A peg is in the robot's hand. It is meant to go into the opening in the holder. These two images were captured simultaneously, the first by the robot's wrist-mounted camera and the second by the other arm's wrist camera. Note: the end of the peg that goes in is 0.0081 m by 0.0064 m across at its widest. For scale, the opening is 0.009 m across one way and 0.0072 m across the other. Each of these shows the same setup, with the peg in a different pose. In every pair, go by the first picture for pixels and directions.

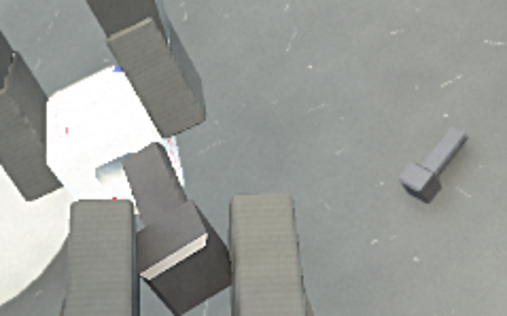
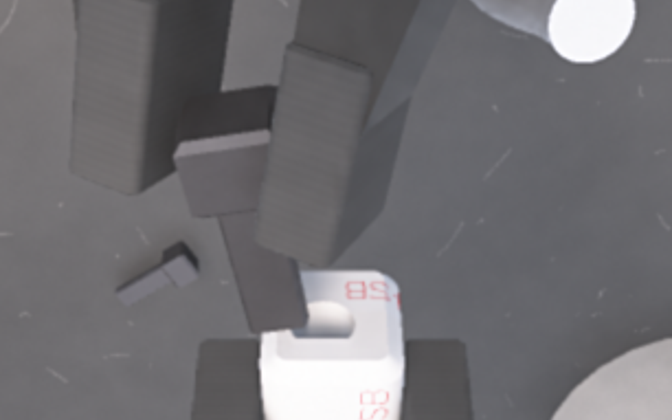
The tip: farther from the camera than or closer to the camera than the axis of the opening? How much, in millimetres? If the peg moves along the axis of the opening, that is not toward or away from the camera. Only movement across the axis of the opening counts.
Closer, 3.9 mm
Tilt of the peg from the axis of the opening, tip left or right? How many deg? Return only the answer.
Left, 7.6°
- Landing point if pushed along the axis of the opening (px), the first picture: [143, 149]

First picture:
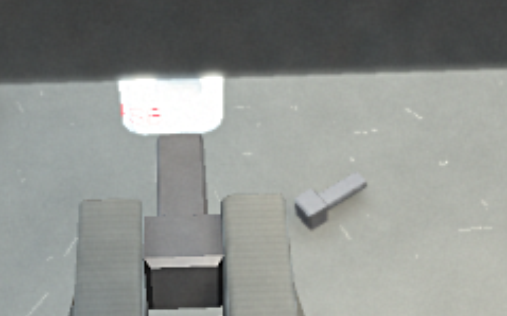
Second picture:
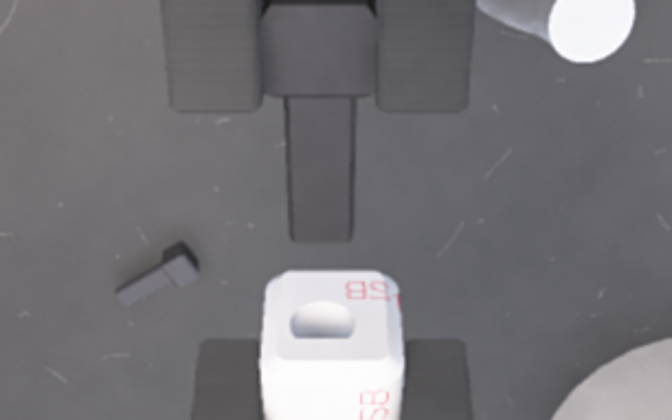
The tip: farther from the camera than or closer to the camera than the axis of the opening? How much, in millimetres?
0.0 mm
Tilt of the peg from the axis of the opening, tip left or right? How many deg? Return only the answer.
0.0°
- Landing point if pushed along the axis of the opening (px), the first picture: [178, 86]

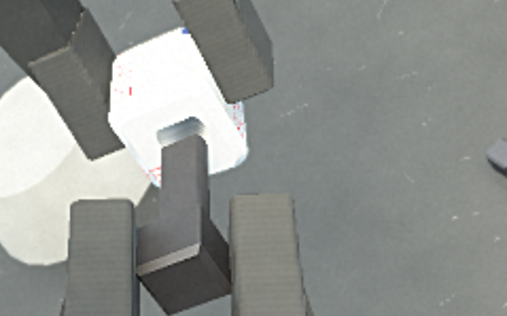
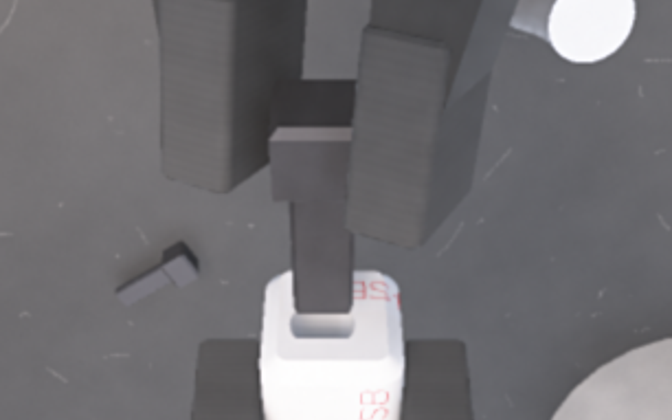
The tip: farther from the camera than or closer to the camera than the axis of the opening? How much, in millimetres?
Farther, 1.3 mm
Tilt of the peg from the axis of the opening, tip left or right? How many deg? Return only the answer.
Right, 1.4°
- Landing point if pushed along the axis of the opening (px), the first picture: [184, 139]

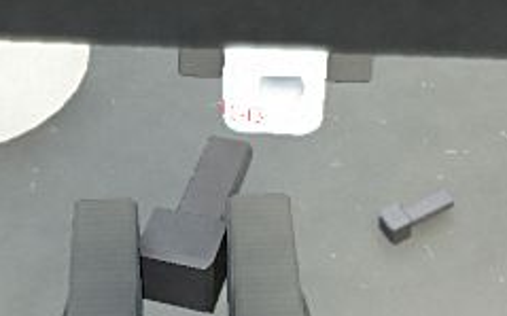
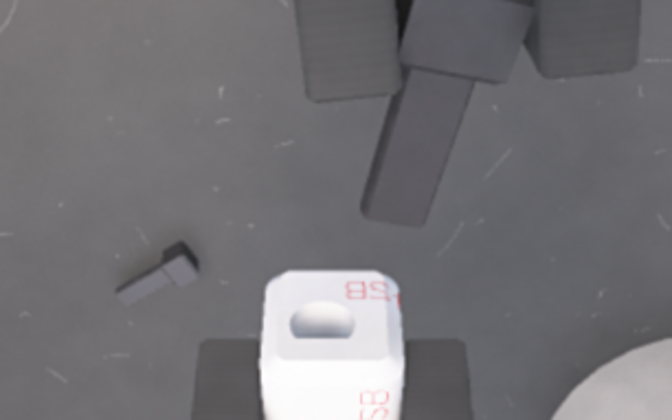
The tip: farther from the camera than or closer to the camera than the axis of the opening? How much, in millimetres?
Closer, 1.8 mm
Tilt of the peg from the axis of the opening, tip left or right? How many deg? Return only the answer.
Right, 12.0°
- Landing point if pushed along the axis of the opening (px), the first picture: [235, 77]

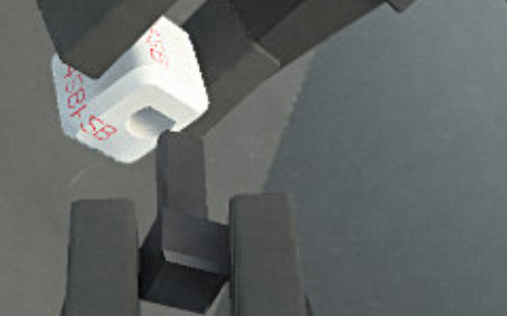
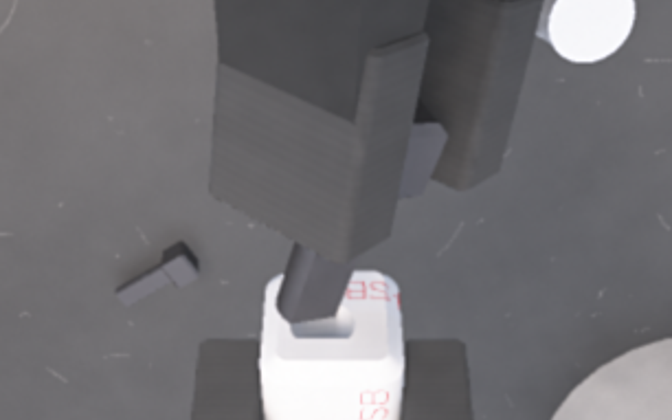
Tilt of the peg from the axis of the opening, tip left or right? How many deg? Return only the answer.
Right, 8.6°
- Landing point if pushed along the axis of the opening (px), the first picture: [173, 116]
